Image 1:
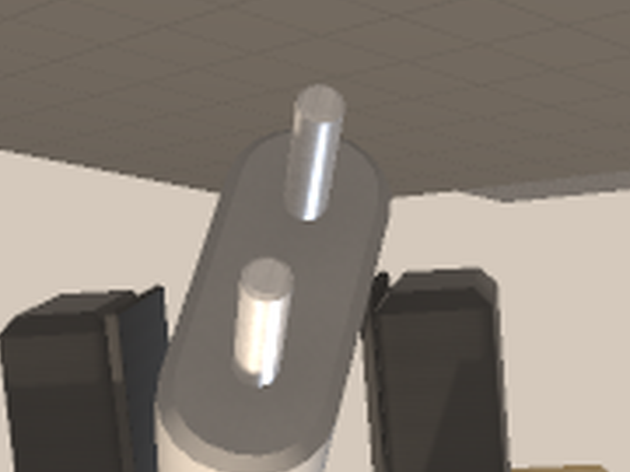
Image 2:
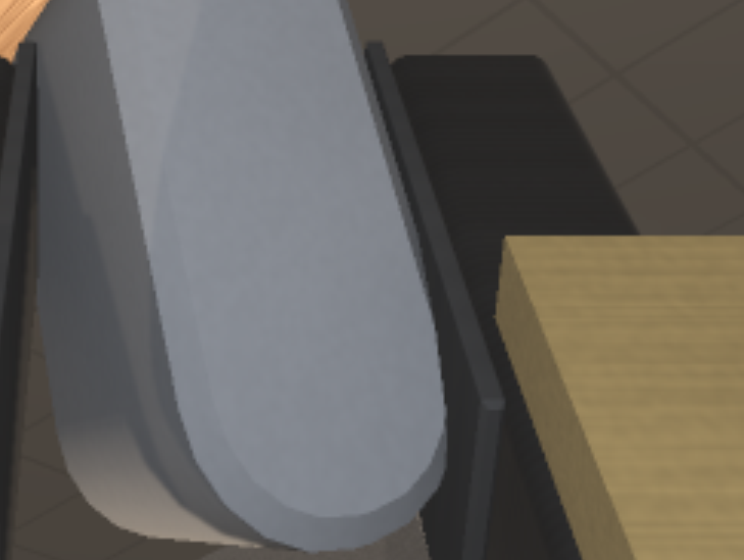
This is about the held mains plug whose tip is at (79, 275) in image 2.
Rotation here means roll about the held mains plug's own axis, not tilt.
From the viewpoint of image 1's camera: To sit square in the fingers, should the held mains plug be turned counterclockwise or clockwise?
Counterclockwise
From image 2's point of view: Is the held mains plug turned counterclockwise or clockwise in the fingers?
Counterclockwise
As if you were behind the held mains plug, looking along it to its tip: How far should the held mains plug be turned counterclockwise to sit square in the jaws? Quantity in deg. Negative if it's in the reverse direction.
-12.1
